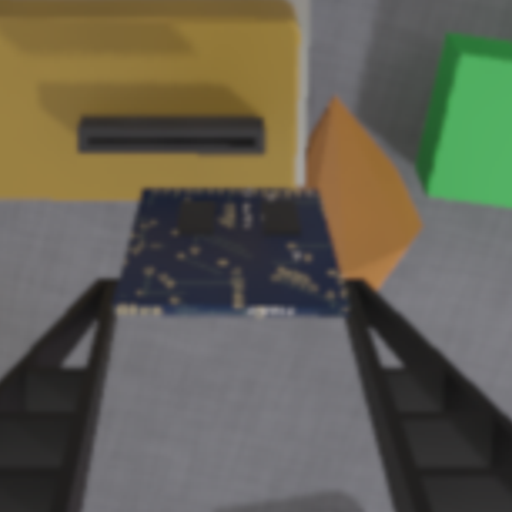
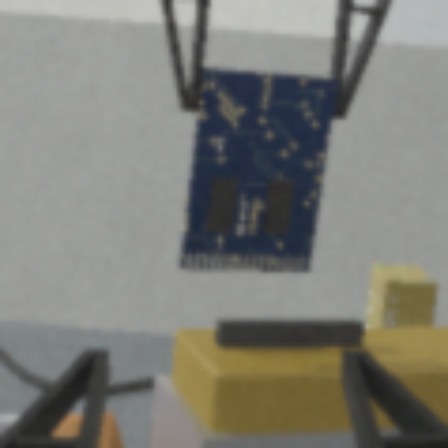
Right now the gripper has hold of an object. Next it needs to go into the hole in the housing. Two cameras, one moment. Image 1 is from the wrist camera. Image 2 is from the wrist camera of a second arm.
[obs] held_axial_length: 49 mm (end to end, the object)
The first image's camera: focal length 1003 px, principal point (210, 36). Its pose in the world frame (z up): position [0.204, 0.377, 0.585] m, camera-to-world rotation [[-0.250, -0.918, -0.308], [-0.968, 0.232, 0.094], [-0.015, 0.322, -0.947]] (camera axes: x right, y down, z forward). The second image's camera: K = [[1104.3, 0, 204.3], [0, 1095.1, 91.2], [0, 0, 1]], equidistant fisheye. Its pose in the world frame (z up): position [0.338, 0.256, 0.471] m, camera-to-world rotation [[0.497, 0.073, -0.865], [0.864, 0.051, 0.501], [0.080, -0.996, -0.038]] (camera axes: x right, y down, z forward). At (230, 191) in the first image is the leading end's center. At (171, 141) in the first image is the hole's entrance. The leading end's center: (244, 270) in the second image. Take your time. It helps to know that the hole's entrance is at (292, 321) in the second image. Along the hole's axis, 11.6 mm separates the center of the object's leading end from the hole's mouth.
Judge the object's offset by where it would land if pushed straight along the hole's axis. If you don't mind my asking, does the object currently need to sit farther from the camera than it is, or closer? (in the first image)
closer

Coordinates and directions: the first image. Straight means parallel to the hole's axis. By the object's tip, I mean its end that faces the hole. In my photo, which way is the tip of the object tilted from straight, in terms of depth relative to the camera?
Away from the camera

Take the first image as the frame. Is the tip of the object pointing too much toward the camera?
No

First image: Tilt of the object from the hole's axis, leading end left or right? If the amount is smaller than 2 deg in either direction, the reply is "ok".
ok

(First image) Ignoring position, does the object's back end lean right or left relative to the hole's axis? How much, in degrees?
left, 1 deg
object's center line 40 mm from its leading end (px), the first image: (230, 284)
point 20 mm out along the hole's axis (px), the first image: (165, 189)
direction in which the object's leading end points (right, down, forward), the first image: [0.02, -0.19, 0.98]
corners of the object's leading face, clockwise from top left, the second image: (178, 267), (307, 270), (309, 272), (179, 269)
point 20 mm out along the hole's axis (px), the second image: (299, 240)
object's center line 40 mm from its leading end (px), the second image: (267, 108)
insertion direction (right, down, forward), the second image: [-0.08, 1.00, 0.04]
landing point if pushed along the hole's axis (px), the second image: (240, 316)
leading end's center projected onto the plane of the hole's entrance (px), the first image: (230, 163)
